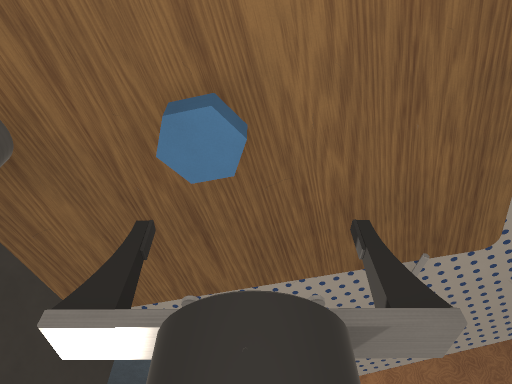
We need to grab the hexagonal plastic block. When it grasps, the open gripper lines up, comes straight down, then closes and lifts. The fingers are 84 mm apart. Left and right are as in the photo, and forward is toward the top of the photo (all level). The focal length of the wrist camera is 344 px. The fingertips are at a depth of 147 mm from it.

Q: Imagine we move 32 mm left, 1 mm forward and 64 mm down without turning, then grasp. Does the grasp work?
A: Yes.

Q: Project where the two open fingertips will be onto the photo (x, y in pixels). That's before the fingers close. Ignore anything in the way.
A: (123, 144) and (271, 144)

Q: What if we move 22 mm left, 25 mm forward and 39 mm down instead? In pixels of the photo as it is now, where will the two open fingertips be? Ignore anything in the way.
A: (115, 127) and (294, 127)

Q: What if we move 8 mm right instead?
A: (173, 224) and (369, 223)

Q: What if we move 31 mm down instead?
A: (168, 179) and (337, 179)

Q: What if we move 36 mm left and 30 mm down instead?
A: (95, 182) and (265, 182)

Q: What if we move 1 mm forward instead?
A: (154, 222) and (351, 222)

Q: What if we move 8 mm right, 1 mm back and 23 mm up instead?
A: (163, 268) and (385, 268)

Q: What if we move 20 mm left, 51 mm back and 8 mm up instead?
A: (129, 308) and (296, 308)

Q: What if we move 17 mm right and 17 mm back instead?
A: (198, 250) and (381, 249)
